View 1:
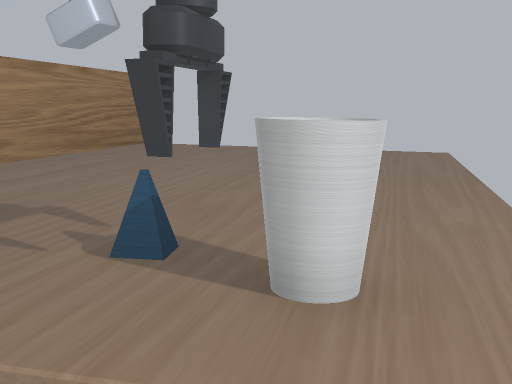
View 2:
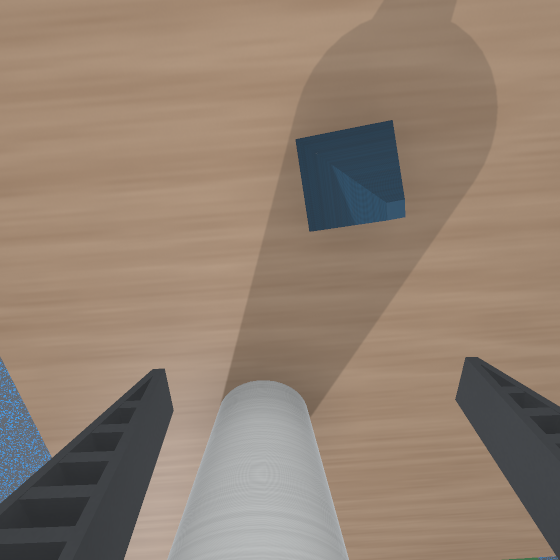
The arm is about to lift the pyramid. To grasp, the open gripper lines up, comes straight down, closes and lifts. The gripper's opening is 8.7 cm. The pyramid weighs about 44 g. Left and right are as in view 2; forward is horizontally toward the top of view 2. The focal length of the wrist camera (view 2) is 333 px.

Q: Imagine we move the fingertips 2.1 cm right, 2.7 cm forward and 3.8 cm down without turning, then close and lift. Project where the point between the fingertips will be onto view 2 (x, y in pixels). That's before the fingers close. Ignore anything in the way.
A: (361, 255)

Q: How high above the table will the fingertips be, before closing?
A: 4.7 cm

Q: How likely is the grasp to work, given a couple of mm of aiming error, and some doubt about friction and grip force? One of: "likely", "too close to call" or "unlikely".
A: unlikely
